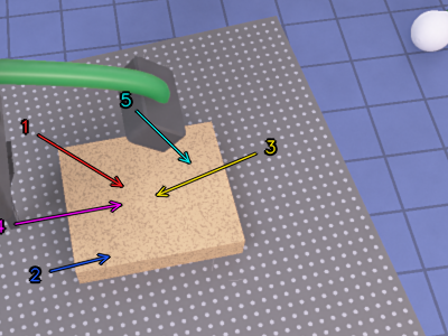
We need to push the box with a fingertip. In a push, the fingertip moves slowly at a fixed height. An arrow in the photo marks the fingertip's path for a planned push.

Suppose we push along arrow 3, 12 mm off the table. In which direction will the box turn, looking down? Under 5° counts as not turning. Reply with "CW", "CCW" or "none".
none

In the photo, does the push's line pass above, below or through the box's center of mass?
Through it

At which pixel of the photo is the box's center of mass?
(148, 199)

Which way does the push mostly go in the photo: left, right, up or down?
left
